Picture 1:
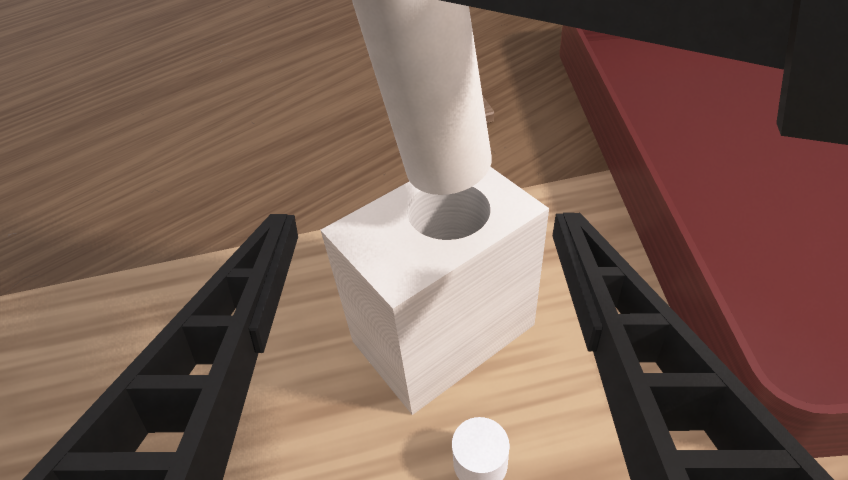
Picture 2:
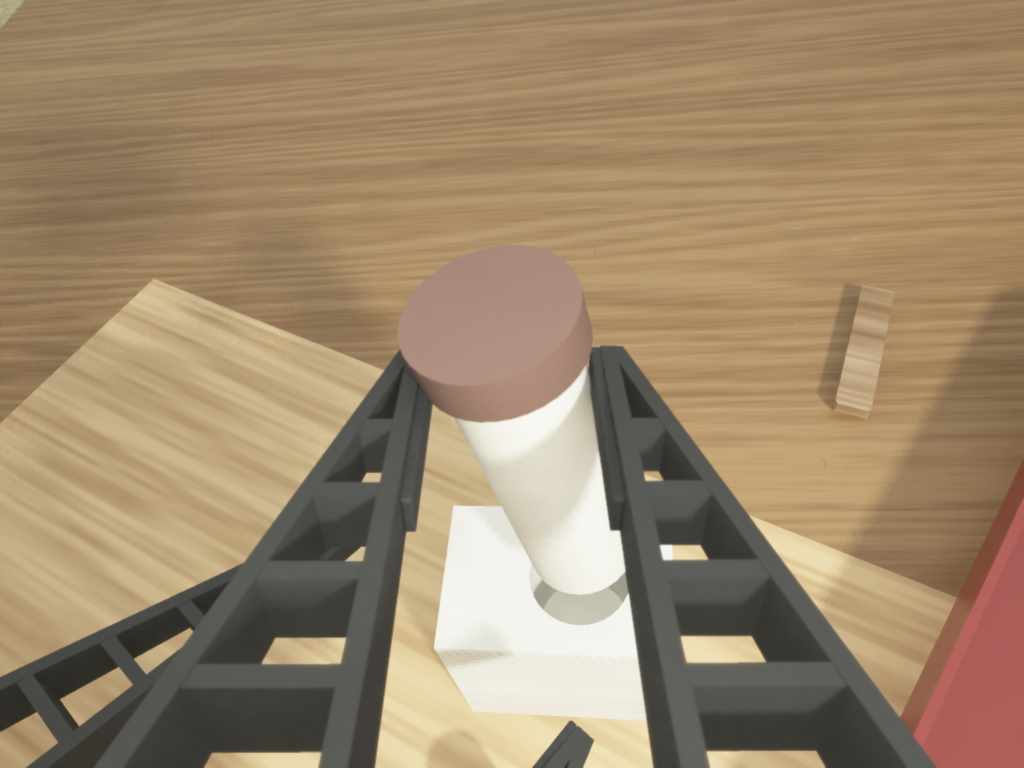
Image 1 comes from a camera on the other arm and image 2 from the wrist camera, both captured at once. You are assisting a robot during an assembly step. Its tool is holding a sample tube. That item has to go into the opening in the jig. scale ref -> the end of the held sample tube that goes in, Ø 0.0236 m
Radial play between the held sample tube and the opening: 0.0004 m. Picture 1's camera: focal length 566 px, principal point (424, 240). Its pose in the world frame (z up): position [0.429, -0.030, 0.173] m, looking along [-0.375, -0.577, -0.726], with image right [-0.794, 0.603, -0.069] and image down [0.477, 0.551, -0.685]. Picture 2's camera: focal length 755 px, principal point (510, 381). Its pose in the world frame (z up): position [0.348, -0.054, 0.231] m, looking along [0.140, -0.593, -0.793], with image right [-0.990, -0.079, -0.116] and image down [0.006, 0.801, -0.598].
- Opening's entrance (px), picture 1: (448, 209)
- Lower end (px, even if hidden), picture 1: (448, 165)
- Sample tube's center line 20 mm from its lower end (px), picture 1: (435, 107)
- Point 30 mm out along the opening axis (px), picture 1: (444, 124)
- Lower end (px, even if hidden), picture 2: (582, 545)
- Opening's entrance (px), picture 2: (579, 574)
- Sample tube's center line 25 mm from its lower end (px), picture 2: (559, 488)
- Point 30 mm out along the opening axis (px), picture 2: (573, 518)
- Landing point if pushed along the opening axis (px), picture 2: (584, 573)
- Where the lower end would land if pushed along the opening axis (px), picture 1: (450, 206)
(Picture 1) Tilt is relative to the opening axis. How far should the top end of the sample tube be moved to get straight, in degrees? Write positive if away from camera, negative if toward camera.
+3°
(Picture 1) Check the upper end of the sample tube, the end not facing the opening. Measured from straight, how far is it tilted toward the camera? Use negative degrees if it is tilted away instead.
3°
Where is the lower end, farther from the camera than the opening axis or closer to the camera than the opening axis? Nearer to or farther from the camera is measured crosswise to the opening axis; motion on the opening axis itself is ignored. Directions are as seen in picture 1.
Farther
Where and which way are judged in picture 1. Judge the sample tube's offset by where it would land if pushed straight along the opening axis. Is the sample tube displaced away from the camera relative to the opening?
Yes
